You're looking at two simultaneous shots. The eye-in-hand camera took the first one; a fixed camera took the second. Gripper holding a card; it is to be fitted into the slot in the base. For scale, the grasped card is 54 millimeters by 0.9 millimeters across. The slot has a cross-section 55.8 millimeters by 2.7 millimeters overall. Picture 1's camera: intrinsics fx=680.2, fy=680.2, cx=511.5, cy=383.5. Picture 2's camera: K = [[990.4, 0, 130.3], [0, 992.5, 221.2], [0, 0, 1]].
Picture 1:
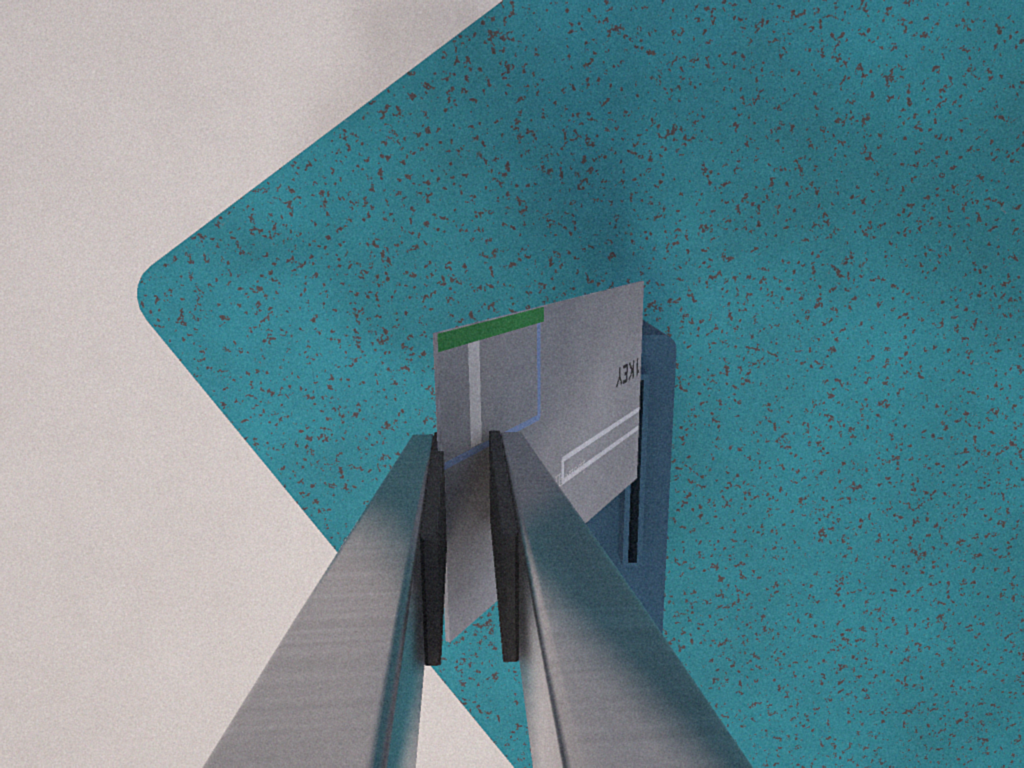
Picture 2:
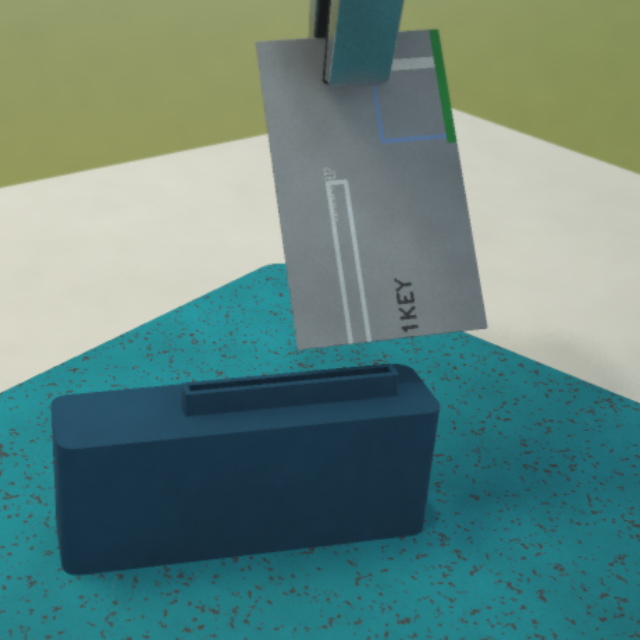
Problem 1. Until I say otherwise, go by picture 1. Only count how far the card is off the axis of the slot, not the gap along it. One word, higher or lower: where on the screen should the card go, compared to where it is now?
lower
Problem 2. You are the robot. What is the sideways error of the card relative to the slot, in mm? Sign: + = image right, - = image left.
-2 mm
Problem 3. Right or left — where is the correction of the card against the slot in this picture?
Right
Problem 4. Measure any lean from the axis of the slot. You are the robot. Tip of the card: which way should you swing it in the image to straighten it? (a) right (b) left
b
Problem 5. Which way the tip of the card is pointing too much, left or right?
It points too much to the right.
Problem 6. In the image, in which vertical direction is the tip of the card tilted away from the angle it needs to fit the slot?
Up
